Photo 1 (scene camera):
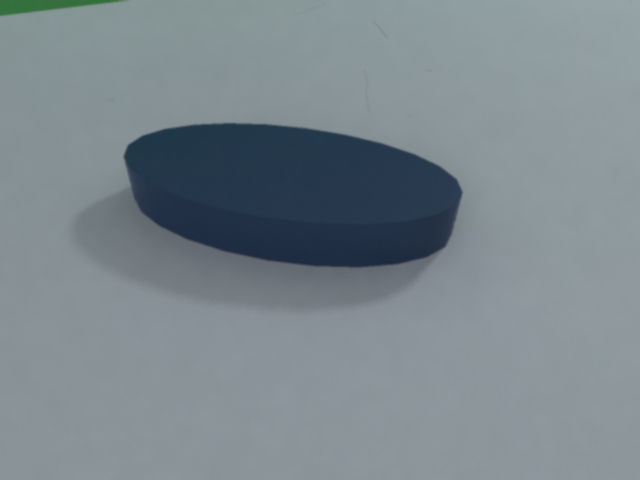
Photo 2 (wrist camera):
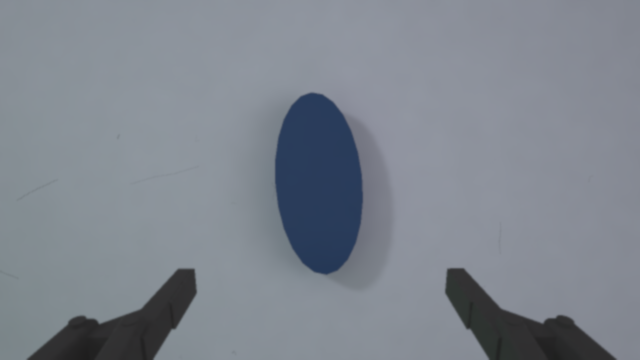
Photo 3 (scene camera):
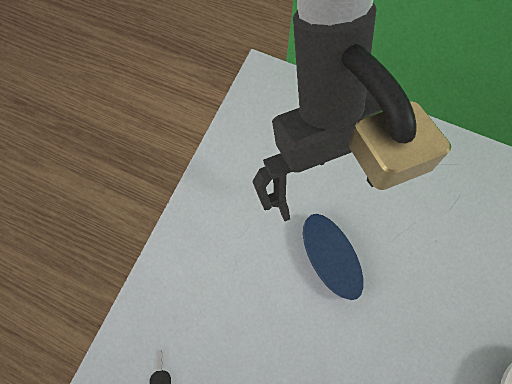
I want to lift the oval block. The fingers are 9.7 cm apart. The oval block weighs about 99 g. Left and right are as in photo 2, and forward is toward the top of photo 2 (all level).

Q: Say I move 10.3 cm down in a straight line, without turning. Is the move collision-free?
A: Yes.
